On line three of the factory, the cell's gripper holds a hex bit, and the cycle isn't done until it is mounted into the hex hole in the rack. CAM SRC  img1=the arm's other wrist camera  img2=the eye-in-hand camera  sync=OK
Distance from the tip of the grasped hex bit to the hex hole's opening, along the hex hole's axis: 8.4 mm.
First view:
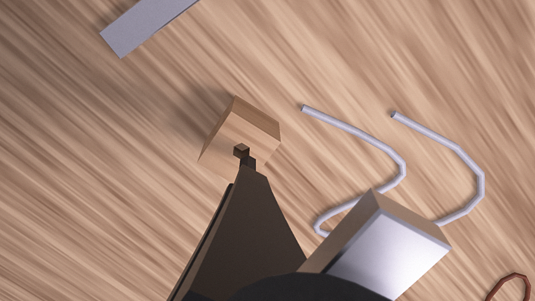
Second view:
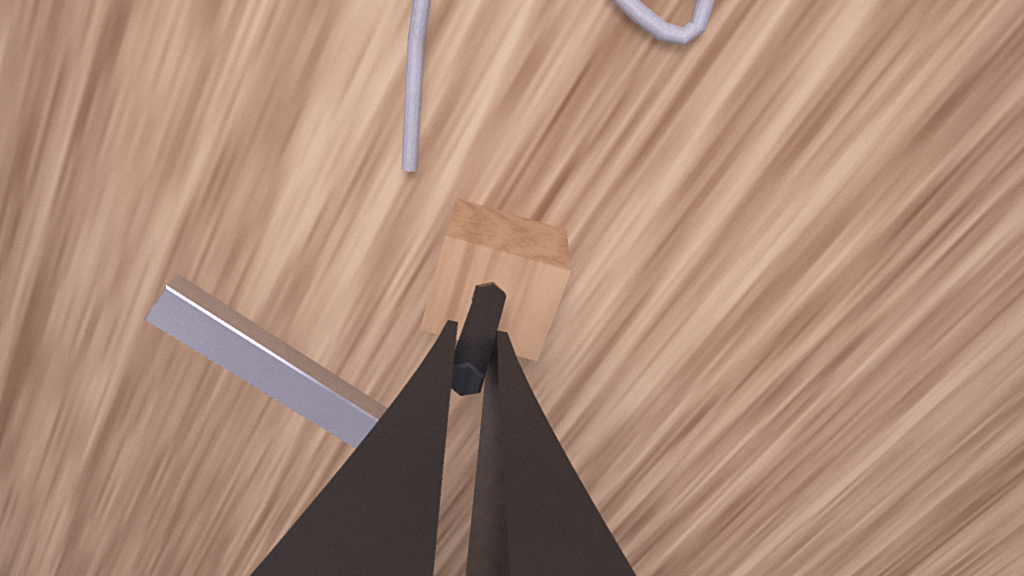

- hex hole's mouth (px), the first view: [241, 151]
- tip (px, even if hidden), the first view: [248, 162]
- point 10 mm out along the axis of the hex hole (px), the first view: [240, 160]
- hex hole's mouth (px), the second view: [488, 297]
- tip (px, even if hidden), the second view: [490, 298]
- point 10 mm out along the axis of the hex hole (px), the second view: [486, 315]
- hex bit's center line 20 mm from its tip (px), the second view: [477, 340]
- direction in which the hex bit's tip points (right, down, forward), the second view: [0.12, -0.46, 0.88]
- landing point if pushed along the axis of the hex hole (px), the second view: [492, 283]
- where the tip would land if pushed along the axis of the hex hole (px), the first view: [248, 155]
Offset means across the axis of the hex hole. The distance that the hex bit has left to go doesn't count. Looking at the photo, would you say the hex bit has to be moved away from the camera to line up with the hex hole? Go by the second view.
Yes
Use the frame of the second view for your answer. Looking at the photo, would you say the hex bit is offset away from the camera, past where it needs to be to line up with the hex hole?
No
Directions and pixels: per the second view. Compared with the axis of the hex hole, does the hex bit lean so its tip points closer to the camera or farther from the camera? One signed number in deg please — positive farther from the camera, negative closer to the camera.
-1
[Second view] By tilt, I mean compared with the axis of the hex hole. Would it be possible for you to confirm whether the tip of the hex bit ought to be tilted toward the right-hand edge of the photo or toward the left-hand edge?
It ought to be tilted toward the left-hand edge.
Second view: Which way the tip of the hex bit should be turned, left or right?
It should be turned to the left.
